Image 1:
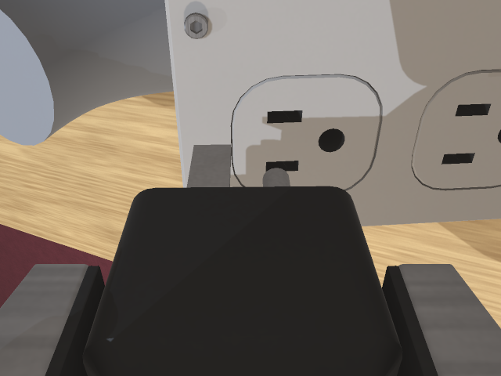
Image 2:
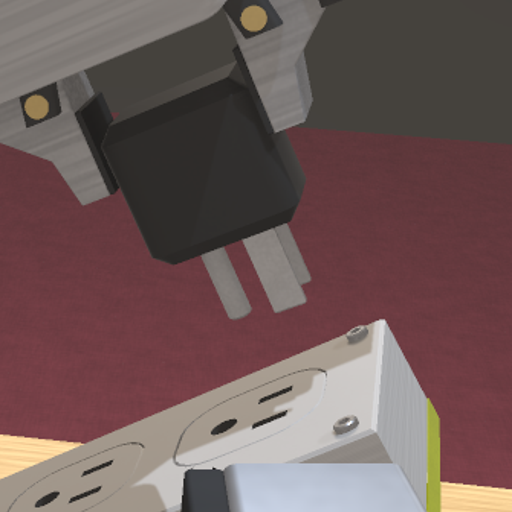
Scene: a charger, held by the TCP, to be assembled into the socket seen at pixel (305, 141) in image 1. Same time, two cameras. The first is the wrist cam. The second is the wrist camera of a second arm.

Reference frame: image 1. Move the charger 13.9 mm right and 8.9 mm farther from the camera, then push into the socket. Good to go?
Not yet. Tilt the charger's tail end 4° right, pivoting on its tip. Then make that move, and slide it straight in.
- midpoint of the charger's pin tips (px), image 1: (243, 177)
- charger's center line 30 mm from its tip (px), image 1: (243, 310)
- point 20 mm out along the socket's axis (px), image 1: (325, 193)
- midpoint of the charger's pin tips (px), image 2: (269, 305)
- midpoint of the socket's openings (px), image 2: (249, 416)
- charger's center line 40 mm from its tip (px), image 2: (185, 119)
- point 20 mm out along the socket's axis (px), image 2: (203, 331)
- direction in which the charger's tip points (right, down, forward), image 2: [0.42, 0.89, 0.15]
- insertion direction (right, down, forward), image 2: [0.48, 0.87, 0.13]
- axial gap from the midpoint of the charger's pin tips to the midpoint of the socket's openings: 21.0 mm
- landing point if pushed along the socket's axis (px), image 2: (318, 397)
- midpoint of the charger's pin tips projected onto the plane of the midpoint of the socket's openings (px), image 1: (235, 123)
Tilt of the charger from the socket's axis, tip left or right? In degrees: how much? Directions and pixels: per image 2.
left, 4°
